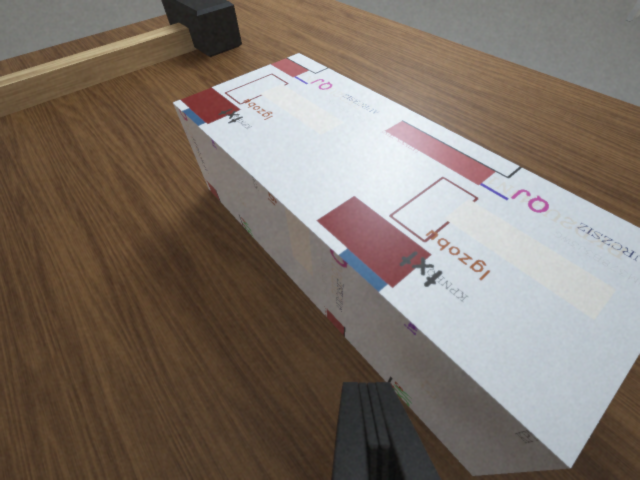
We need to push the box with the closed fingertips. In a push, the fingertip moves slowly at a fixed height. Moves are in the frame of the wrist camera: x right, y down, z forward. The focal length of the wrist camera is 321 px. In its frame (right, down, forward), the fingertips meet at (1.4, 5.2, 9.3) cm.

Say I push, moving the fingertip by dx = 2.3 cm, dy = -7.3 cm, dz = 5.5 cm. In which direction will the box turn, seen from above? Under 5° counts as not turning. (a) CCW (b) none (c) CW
a
